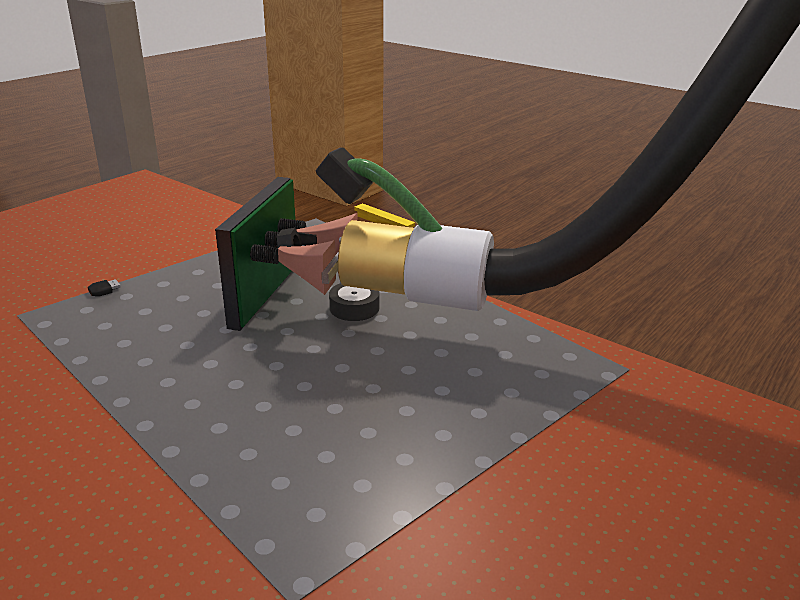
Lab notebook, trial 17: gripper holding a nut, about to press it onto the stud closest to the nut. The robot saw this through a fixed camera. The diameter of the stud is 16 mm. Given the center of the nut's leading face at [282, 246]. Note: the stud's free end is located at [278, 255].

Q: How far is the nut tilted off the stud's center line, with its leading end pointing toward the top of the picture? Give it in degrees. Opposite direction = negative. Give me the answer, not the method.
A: -15
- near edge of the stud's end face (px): [275, 255]
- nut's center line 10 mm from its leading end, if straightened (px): [293, 247]
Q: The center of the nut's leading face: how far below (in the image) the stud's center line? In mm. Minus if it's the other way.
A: -9.3
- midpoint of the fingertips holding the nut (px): [287, 244]
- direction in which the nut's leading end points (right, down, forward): [-0.97, 0.13, 0.22]
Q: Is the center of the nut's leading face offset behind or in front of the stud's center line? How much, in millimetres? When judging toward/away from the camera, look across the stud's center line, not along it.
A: Unclear from this view: probably between 12.0 mm in front and 2.0 mm in front. I'd look again from closer, or from another side.
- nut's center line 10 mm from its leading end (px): [293, 244]
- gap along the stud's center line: 5.3 mm
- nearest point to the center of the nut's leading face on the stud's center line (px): [283, 256]
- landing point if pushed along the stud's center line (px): [277, 245]
